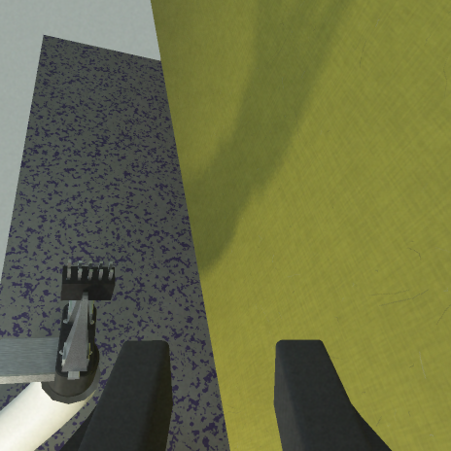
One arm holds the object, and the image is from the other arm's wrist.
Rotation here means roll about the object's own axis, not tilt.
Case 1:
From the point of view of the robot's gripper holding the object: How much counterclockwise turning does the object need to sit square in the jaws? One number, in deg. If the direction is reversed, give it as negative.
+4

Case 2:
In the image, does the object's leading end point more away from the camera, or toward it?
toward

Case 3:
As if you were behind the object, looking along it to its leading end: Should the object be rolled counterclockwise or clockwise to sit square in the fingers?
counterclockwise

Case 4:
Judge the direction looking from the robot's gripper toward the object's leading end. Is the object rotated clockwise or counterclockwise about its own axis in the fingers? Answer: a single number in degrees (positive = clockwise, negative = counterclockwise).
+4
